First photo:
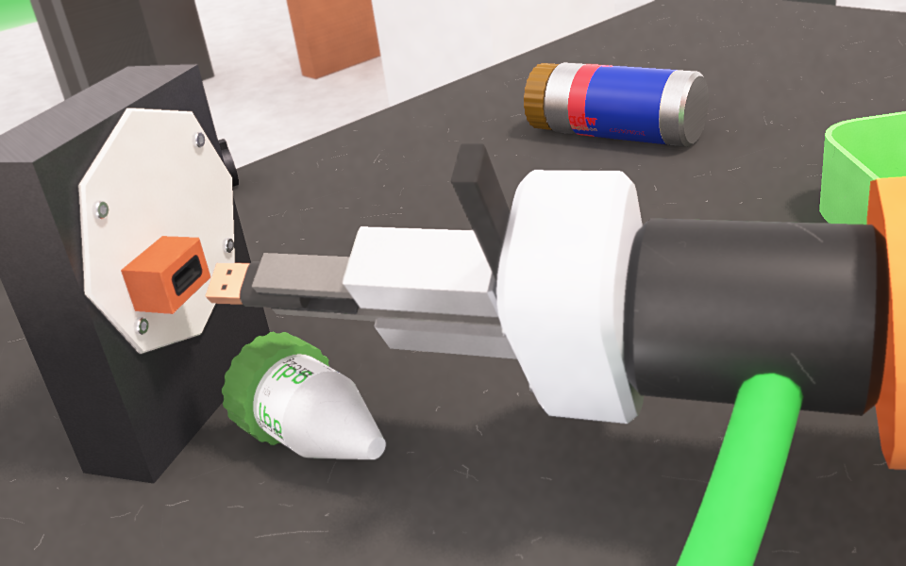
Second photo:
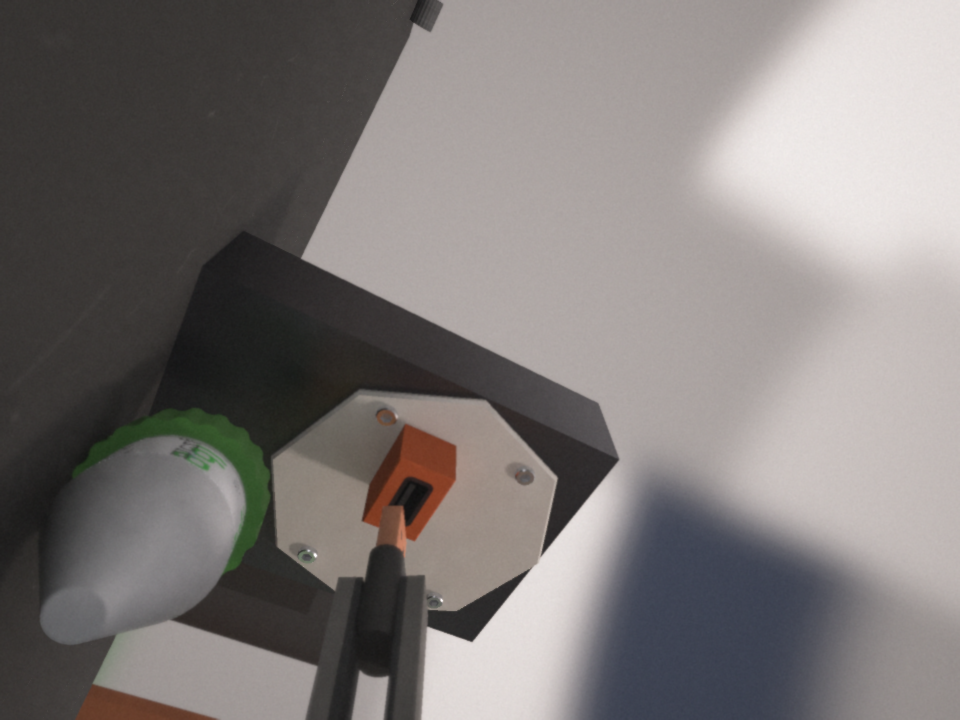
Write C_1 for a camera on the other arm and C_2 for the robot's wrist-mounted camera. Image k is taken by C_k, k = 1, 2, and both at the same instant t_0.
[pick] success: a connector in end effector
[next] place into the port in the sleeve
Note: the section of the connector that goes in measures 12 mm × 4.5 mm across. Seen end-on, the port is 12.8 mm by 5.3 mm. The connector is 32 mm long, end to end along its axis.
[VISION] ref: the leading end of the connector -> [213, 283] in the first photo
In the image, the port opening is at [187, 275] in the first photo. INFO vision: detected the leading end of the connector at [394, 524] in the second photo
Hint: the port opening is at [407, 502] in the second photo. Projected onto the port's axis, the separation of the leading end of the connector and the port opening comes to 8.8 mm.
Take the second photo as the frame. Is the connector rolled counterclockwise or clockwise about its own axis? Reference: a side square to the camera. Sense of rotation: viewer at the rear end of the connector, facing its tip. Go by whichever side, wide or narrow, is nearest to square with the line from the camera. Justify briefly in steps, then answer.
Across its tip, its midline runs from [385, 524] to [404, 524]
Square to the camera, that would run from [385, 523] to [404, 526]
So it's rolled about 11° counterclockwise
=> Counterclockwise

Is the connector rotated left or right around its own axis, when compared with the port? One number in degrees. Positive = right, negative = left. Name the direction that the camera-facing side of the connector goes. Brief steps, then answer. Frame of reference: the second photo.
Across its tip, its midline runs from [385, 524] to [404, 524]
Matched to the port, that would run from [385, 521] to [403, 528]
So it's rolled about 29° left
=> -29

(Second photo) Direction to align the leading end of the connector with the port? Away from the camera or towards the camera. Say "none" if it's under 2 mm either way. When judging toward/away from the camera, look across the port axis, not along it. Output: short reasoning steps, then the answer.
The second photo: tip at [394, 524], port at [407, 502]
The first photo: tip at [213, 283], port at [187, 275]
Let g be the gap along the axis, d the offset away from the second photo's camera, and s the offset to the right in the second photo
s ≈ -2.3 mm
In the second photo it looks 5.2 mm out along the axis: 0.66 g + 0.75 d + 0.01 s = 5.2
In the first photo it looks 1.9 mm across the axis (down is positive): -0.79 d - 0.62 s = 1.9
Solving: g = 8.6 mm, d = -0.6 mm
=> none

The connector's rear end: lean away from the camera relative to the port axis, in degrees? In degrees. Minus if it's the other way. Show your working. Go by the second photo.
If it were straight, the connector would be seen about 43° from end-on
It's seen about 46° from end-on
Its rear end leans 46 - 43 = 3° away from the camera, so its tip points towards the camera
=> 3

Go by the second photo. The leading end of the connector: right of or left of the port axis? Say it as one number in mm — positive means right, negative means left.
-2.3

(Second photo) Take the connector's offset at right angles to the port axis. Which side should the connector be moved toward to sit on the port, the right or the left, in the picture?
right
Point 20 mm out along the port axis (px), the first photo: [243, 278]
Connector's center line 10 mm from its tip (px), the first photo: [242, 283]
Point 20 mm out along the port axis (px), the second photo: [400, 565]
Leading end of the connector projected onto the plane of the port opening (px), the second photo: [398, 498]
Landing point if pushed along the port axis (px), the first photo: [189, 281]

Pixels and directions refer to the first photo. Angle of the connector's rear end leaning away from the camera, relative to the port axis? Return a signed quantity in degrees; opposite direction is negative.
2

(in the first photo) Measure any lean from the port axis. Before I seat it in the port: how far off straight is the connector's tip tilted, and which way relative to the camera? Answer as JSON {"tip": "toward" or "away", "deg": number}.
{"tip": "toward", "deg": 2}

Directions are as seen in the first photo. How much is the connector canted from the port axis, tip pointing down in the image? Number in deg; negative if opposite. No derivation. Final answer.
2

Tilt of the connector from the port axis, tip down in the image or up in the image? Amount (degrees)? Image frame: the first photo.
Down, 2°
